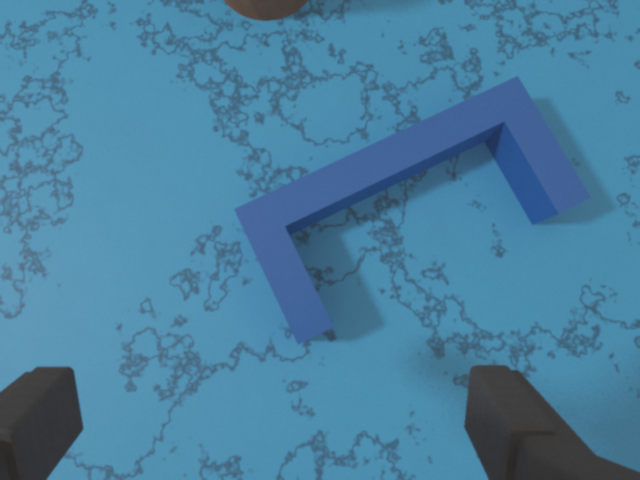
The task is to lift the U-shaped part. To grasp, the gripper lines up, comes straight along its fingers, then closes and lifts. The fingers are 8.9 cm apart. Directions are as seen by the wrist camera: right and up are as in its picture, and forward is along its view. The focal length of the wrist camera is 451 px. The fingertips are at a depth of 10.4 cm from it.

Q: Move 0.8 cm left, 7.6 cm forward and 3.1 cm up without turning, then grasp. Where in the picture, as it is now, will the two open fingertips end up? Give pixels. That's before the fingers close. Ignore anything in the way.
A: (162, 254) and (385, 254)

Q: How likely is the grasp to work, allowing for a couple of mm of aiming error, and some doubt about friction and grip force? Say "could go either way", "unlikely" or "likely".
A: unlikely
